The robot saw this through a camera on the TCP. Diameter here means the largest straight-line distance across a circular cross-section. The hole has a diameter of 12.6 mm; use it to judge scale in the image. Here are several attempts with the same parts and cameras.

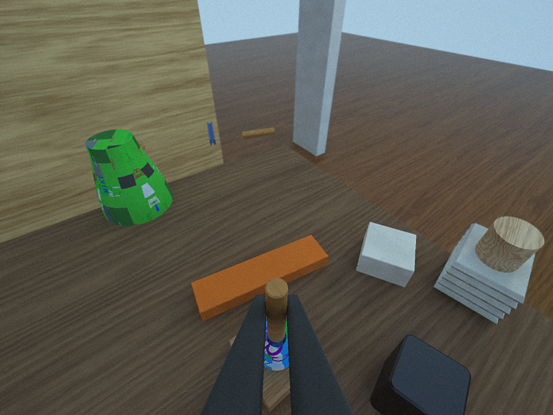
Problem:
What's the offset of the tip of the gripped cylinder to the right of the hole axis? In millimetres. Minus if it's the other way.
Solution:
0.0

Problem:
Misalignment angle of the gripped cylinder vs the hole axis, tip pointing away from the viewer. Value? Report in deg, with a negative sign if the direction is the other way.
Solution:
0

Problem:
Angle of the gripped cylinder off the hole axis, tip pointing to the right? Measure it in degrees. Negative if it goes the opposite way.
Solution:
0

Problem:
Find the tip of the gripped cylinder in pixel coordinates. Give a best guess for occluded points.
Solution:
(276, 333)

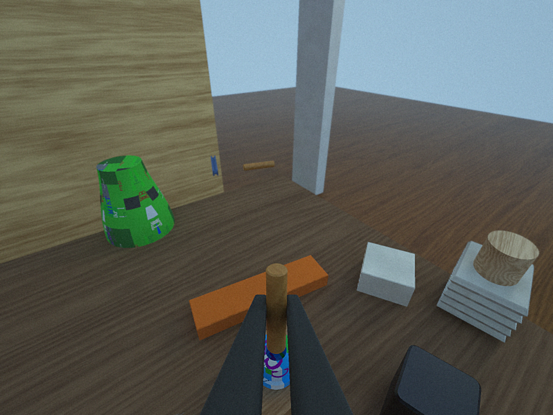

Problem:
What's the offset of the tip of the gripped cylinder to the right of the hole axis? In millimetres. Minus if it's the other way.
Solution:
0.1

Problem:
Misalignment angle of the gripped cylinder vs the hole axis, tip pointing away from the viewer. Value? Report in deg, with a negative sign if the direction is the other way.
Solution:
-11

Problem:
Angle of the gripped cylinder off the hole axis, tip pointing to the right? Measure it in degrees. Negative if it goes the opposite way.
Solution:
0

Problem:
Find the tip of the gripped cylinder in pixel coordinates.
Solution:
(276, 346)

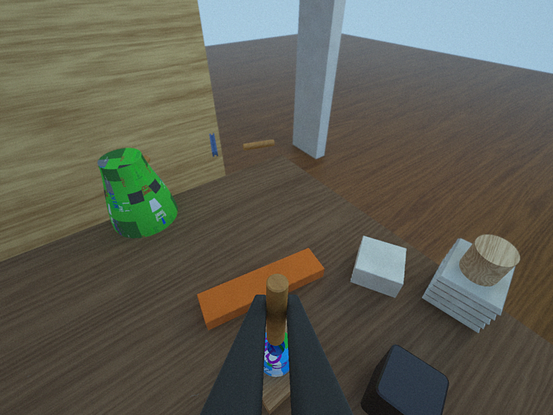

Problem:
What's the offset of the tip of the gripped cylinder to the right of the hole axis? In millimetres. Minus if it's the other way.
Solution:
-0.2

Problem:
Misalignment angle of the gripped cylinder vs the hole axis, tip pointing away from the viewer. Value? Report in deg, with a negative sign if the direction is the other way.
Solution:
-5

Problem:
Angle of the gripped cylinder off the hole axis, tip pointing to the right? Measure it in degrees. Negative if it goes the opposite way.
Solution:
-1

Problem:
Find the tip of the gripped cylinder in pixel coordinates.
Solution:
(275, 337)

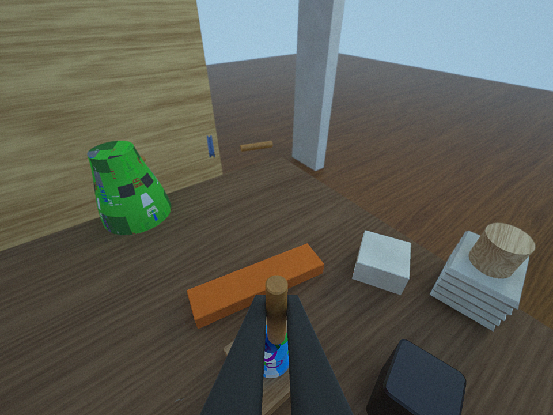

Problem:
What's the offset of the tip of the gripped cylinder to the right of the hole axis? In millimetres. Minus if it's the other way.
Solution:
3.5

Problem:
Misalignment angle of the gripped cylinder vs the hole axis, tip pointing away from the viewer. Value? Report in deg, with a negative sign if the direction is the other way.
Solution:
0

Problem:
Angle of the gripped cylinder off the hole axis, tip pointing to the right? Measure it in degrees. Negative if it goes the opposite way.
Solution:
0

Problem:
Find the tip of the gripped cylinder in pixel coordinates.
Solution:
(276, 335)

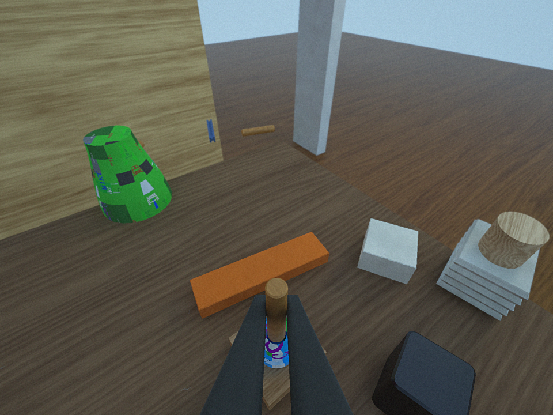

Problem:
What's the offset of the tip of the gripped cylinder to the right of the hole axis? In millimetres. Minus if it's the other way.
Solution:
0.0

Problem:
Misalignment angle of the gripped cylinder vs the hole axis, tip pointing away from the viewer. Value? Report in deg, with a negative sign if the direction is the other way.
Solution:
0

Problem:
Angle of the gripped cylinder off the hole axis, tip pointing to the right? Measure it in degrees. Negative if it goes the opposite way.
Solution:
0

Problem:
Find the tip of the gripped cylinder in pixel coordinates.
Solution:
(276, 333)

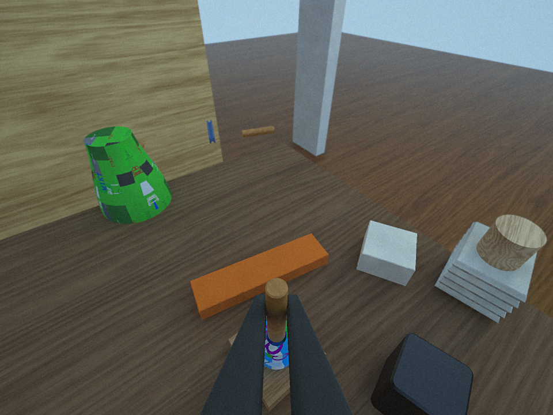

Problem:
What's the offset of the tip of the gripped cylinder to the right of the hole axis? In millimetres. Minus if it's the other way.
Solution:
0.0

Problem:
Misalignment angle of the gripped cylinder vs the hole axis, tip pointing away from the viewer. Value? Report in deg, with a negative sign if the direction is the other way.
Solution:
0

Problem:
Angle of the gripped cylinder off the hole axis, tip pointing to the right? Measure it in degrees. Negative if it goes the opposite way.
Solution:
0

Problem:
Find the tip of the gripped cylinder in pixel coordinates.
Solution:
(276, 333)

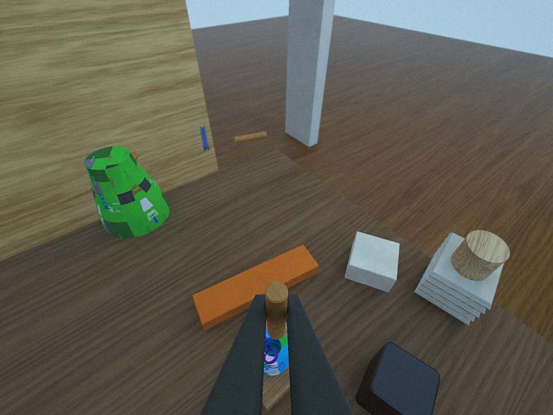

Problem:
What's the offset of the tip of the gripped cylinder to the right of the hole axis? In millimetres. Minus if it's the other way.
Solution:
2.8

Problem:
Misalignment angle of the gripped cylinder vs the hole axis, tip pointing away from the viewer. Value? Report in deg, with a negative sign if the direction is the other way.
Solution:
1

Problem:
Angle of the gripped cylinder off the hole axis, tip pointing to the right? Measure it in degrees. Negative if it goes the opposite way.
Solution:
0

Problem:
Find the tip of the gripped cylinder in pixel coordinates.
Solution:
(276, 330)

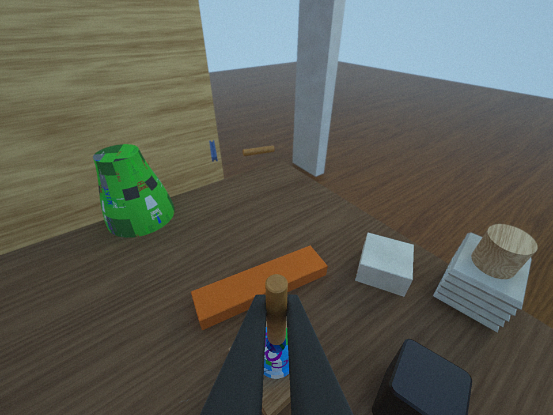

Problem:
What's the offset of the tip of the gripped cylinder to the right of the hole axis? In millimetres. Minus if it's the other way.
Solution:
0.3

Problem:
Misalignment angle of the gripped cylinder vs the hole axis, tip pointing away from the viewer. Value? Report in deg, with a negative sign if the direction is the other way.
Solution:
0

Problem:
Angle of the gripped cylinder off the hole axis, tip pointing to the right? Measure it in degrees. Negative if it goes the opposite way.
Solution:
0

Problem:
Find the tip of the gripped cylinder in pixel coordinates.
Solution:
(276, 336)
